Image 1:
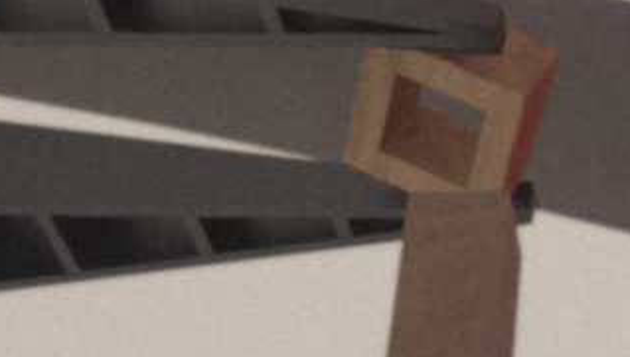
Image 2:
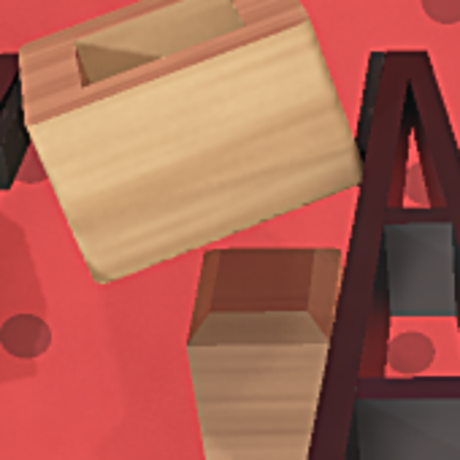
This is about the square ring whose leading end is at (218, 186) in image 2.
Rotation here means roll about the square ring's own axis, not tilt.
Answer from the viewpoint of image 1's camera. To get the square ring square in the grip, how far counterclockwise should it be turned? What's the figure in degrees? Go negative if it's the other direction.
+16
